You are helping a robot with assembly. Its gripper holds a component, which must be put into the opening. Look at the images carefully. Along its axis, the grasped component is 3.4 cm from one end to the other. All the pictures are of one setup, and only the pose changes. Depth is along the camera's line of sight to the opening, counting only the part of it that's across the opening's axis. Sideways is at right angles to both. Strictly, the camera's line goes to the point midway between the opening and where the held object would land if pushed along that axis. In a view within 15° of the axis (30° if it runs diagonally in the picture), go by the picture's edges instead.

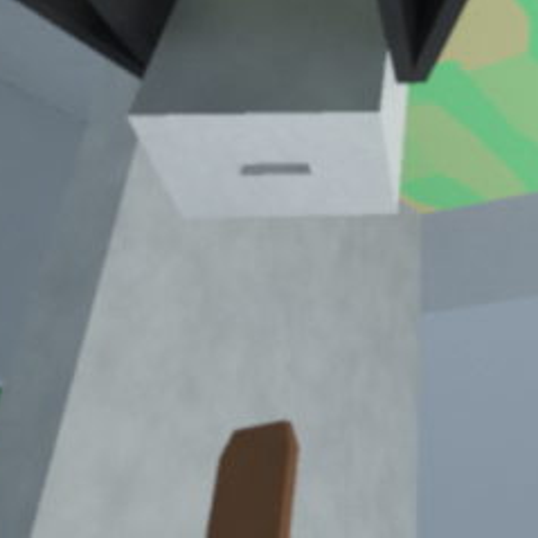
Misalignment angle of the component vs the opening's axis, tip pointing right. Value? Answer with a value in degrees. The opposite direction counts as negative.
-3
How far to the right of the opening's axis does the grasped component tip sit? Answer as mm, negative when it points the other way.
3
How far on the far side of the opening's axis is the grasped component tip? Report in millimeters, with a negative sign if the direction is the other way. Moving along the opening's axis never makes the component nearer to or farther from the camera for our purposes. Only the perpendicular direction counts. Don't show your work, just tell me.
-3
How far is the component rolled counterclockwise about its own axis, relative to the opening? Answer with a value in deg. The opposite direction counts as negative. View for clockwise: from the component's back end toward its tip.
26

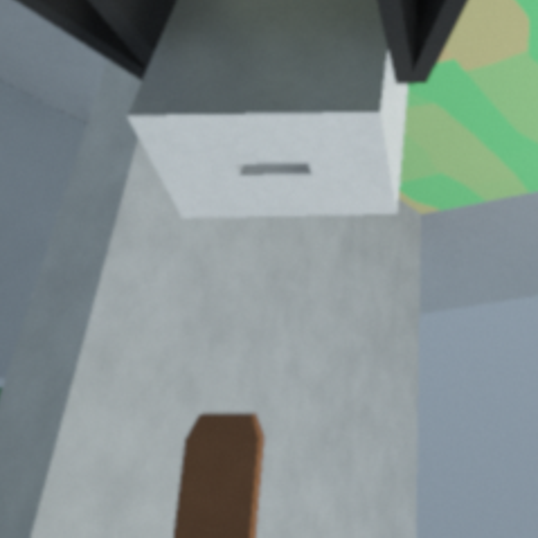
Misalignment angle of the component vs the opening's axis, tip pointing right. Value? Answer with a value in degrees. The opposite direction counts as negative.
-8
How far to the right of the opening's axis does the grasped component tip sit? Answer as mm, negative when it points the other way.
1
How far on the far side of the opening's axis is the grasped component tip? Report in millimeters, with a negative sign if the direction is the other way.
3
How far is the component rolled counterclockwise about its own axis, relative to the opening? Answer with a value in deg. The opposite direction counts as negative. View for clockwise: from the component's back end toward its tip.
10

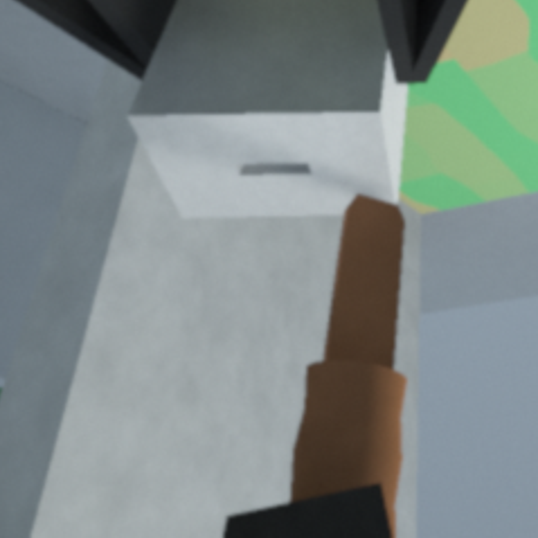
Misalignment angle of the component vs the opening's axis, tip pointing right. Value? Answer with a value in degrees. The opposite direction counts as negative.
0
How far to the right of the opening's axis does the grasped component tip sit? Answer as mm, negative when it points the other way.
8
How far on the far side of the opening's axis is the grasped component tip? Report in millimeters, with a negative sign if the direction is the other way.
2
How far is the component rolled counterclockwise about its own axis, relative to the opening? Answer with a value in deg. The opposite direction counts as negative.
-31

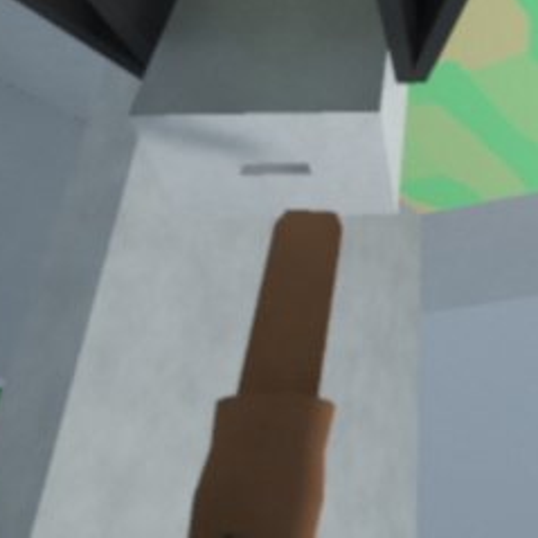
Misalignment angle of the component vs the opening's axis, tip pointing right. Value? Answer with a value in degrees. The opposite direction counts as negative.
0
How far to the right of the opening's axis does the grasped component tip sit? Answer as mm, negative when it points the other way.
3
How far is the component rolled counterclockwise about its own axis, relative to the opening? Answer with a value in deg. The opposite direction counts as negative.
-8

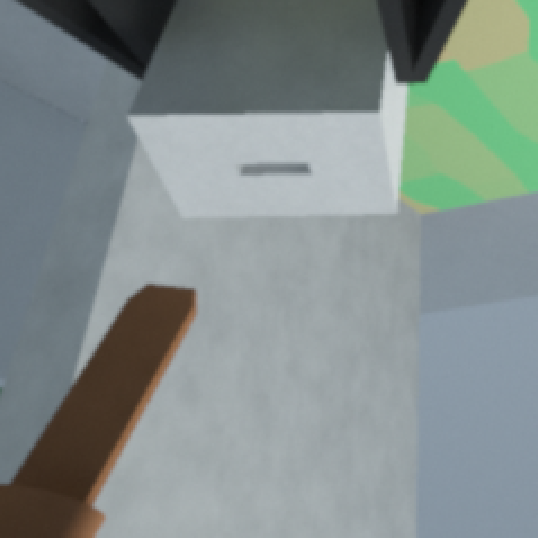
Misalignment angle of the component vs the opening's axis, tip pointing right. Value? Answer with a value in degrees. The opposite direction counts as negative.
13
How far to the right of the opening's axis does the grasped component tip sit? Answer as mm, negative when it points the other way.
-5
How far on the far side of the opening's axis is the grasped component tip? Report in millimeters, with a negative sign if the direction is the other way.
3
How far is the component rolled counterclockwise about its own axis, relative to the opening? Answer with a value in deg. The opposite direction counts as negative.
5

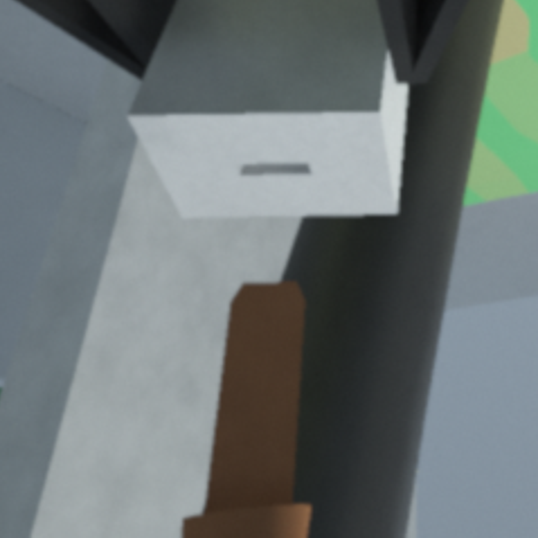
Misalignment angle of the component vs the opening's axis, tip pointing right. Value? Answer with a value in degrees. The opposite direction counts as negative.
-7
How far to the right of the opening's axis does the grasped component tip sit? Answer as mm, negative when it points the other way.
1
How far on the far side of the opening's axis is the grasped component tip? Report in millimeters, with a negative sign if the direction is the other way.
1
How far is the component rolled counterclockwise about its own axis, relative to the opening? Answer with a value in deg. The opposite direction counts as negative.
-15
